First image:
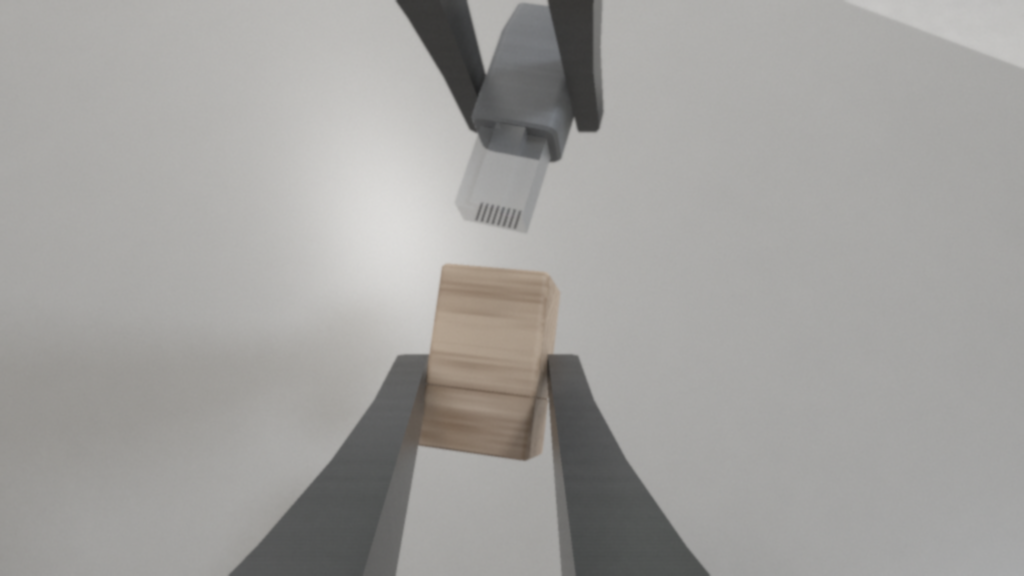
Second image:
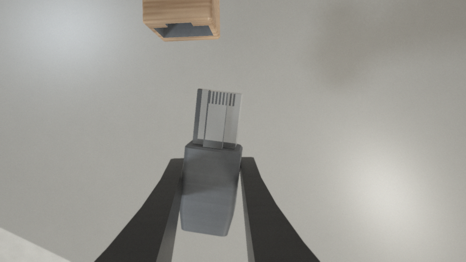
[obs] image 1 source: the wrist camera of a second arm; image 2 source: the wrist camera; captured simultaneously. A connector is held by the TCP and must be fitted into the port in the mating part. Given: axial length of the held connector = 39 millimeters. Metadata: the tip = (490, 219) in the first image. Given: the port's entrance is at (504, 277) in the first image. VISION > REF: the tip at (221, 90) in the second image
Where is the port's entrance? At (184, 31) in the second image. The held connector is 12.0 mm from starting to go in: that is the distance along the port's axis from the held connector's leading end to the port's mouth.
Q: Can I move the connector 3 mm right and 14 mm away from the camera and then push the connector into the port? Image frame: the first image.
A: Not yet. That move goes the wrong way. Swing the connector's rear end 10° left and 6° toward the camera, pivoting on its tip. Shift the connector 3 mm right and 14 mm toward the camera. Then push it straight in.
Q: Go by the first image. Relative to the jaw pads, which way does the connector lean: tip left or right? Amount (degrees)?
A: 7° left
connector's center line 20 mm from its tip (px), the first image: (524, 116)
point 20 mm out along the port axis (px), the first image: (521, 143)
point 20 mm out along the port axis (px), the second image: (186, 119)
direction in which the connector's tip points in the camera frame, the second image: [0.11, -0.98, -0.16]
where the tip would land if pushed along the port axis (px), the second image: (220, 46)
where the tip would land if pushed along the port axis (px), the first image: (481, 290)
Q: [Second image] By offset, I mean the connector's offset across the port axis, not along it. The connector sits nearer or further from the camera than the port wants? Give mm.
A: Further, 12 mm.
